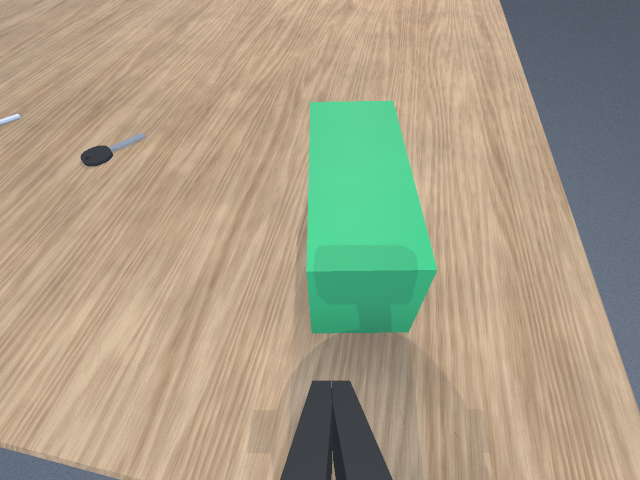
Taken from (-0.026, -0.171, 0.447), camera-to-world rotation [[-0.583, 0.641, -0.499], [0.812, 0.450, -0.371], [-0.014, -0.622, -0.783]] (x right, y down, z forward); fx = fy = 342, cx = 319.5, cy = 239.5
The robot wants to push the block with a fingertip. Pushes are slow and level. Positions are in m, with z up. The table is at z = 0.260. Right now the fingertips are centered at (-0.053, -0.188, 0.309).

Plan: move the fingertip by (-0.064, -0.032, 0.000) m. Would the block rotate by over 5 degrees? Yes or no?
No
